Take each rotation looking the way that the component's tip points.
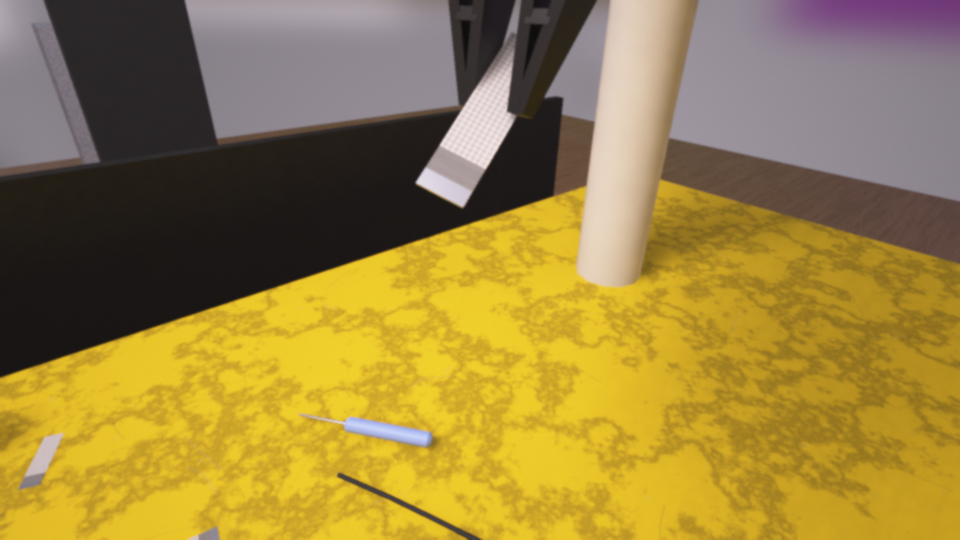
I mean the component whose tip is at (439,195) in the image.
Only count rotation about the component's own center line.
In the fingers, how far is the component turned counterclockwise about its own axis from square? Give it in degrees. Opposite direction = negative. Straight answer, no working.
26.9
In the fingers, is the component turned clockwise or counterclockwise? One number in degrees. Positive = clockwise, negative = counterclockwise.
-26.9
